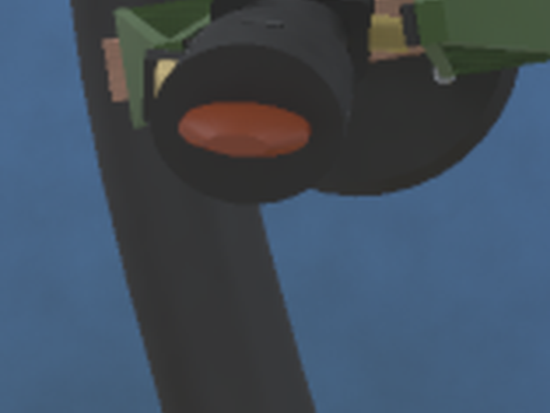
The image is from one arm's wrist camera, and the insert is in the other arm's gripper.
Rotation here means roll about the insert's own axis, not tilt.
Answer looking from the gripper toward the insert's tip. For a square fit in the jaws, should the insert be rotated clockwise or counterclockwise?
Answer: Clockwise
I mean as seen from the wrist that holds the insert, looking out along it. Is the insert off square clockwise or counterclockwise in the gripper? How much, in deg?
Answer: 13° counterclockwise
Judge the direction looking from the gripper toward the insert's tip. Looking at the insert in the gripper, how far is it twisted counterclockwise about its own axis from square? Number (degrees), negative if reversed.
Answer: 13
